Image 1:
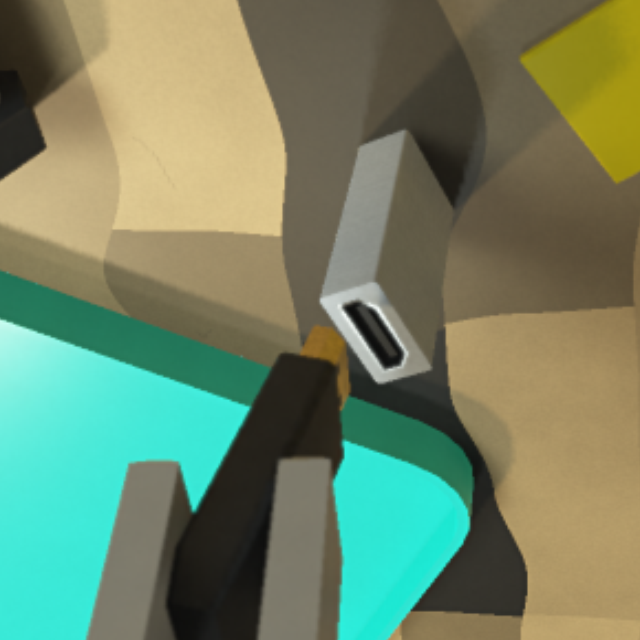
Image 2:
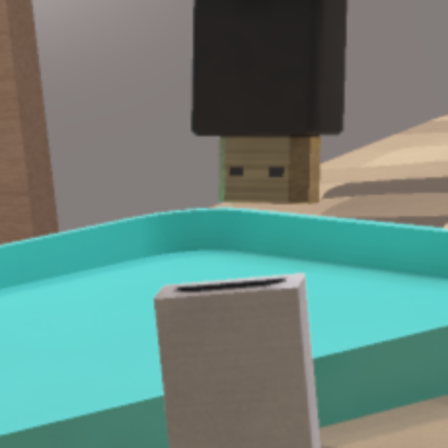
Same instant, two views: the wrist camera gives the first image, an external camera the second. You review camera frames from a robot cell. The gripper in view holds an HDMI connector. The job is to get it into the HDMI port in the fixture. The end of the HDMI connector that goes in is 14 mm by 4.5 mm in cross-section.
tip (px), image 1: (333, 363)
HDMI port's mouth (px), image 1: (376, 334)
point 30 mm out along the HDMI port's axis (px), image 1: (346, 488)
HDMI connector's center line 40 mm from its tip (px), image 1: (227, 584)
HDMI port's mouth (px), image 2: (229, 286)
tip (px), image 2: (264, 203)
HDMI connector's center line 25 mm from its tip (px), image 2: (269, 13)
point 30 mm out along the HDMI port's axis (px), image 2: (207, 63)
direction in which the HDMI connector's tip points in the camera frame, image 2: [0.01, 0.99, 0.16]
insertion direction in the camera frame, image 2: [0.14, 0.96, 0.24]
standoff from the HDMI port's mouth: 10.4 mm
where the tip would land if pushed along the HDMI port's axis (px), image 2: (271, 279)
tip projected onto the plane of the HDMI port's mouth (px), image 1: (344, 315)

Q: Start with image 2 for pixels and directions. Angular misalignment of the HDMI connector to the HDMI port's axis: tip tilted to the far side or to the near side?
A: near side

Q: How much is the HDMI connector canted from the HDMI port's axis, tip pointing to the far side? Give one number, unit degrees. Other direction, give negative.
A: -6

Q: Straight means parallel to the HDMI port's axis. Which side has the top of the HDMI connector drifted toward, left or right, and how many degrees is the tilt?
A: Right, 7°

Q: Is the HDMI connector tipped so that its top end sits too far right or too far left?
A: right

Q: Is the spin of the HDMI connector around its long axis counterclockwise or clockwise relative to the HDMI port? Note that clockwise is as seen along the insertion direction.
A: clockwise

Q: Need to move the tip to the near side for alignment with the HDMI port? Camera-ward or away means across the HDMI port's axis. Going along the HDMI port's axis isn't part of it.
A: yes

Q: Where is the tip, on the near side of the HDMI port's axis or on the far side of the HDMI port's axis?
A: far side

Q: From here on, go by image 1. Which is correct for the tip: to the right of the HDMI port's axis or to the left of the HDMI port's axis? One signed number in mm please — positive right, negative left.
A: -5.4

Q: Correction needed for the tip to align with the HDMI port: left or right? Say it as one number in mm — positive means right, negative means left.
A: 5.4
